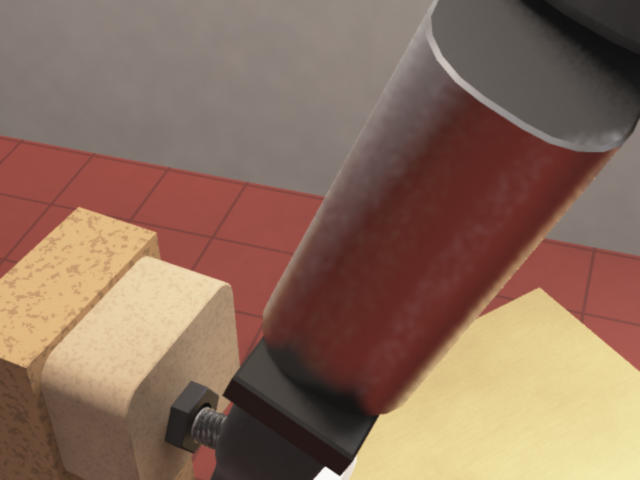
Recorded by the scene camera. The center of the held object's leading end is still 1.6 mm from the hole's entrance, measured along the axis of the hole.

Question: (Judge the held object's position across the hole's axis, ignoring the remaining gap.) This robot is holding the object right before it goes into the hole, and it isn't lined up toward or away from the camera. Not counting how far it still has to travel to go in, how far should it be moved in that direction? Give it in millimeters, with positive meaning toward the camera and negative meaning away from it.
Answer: -3.6 mm
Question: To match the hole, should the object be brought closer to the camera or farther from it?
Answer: Farther
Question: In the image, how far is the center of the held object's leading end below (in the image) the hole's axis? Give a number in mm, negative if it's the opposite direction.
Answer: +0.9
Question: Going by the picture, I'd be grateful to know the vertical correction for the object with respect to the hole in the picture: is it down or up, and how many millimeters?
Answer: Up, 0.9 mm
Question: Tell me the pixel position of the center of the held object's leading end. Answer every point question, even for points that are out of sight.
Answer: (200, 424)
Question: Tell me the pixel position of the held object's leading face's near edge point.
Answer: (193, 421)
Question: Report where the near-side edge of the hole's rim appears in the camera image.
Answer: (194, 418)
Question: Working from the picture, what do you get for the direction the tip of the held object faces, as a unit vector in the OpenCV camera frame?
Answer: [-0.90, -0.28, 0.35]
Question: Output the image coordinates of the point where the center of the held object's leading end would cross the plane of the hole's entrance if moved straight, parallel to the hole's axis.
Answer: (195, 422)
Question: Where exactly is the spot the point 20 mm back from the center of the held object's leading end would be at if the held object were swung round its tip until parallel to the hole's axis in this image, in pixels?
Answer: (266, 450)
